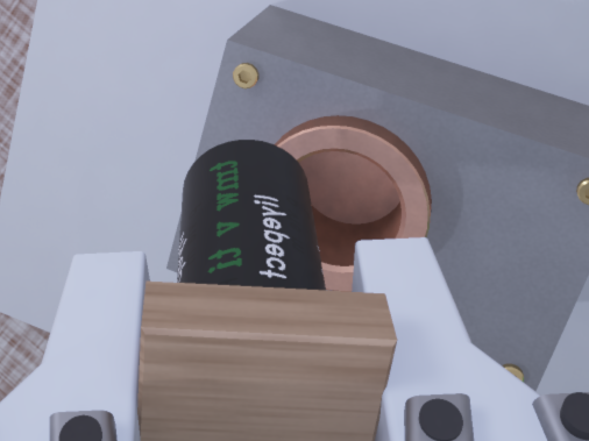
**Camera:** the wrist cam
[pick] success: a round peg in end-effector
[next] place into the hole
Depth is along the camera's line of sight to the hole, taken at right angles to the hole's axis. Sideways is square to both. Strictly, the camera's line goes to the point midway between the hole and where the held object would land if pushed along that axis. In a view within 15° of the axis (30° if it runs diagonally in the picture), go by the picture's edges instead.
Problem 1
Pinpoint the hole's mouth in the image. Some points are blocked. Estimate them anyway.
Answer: [338, 211]
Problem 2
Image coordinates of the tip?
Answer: [245, 193]
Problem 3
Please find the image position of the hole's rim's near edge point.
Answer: [363, 159]
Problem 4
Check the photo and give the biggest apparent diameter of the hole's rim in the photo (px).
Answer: 126
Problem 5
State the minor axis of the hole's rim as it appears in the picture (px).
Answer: 112
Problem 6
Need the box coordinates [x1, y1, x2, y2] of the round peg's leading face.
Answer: [182, 139, 308, 243]
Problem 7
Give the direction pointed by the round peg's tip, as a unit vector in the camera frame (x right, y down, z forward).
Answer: [-0.01, -0.45, 0.89]
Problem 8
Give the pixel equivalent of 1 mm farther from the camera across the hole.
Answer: 4.9
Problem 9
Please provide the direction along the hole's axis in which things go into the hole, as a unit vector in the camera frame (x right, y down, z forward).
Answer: [0.26, -0.25, 0.93]
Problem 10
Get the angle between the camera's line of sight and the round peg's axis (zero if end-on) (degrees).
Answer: 35
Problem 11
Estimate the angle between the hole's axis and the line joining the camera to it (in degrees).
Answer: 25
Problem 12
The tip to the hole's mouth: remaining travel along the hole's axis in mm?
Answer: 21.2 mm
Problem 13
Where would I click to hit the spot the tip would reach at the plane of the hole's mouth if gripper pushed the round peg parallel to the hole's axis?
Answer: [273, 149]
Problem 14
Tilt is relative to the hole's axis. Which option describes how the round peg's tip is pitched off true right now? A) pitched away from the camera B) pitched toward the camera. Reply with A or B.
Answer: B
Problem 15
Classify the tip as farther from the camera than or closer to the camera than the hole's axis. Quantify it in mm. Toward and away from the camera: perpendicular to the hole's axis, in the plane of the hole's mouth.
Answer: 5.6 mm closer
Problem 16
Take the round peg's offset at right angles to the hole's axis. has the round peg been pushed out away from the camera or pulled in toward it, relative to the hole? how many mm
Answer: pulled in toward the camera, 5.6 mm
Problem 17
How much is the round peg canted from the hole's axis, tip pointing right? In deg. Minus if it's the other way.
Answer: -19
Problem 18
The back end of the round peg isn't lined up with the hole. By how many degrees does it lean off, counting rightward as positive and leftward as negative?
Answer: +19°
